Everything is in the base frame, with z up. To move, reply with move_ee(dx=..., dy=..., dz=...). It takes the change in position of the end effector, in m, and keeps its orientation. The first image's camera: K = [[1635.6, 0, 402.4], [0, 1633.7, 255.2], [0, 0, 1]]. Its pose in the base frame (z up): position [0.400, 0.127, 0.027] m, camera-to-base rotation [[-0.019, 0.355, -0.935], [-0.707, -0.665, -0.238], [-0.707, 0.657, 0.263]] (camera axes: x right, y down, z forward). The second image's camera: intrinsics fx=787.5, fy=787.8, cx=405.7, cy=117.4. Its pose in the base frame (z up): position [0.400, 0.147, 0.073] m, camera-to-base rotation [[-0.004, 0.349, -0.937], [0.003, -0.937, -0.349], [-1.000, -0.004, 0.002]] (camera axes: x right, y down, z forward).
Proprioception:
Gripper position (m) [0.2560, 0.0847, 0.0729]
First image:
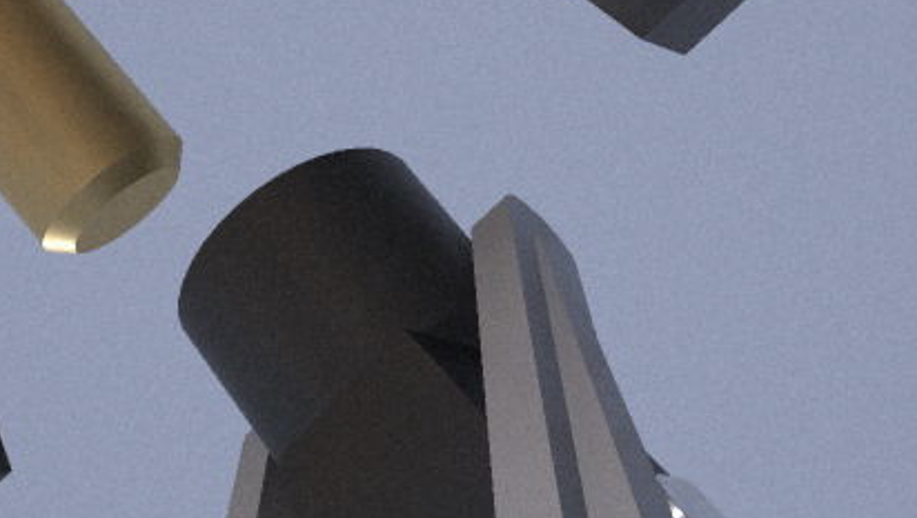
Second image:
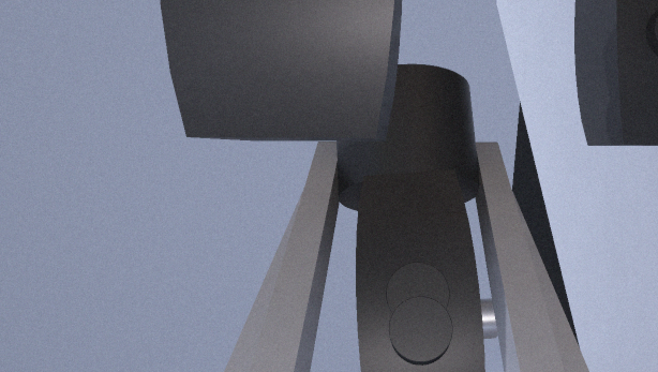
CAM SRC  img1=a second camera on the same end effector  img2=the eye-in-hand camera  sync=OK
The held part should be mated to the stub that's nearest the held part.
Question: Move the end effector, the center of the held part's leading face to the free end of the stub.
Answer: move_ee(dx=-0.0017, dy=0.0138, dz=0.0090)
